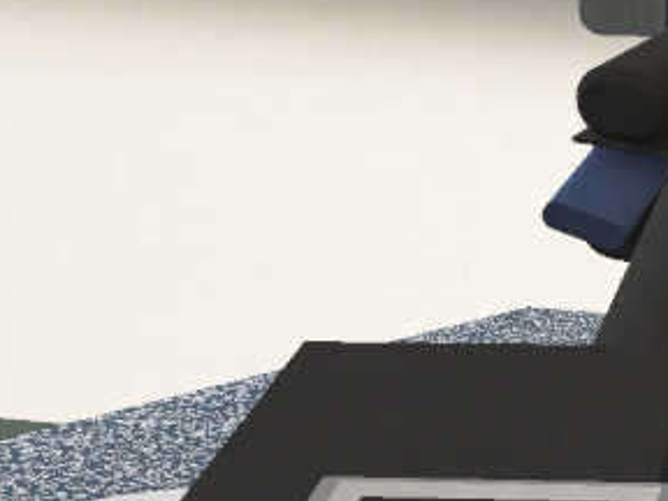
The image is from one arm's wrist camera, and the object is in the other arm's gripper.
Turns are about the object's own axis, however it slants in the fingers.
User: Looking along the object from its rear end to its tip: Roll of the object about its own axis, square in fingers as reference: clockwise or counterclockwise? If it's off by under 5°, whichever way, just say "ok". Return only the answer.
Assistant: Counterclockwise
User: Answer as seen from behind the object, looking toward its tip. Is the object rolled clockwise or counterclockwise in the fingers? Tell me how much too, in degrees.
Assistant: Counterclockwise, 16°
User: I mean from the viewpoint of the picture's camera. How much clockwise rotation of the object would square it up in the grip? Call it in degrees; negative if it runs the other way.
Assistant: -16
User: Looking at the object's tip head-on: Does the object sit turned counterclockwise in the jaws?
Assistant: No
